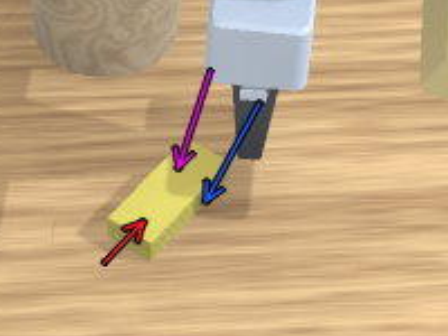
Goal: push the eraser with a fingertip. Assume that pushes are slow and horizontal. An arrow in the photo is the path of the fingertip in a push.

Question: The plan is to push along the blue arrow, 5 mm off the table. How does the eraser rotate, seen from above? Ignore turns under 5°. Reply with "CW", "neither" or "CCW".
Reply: CW
